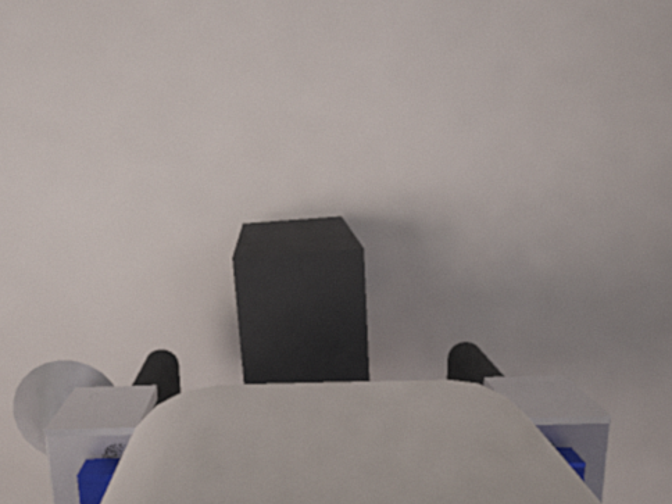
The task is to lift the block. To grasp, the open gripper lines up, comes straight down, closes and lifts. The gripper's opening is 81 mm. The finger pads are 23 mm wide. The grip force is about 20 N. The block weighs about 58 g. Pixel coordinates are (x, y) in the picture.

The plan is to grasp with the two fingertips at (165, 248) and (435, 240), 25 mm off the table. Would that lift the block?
Yes
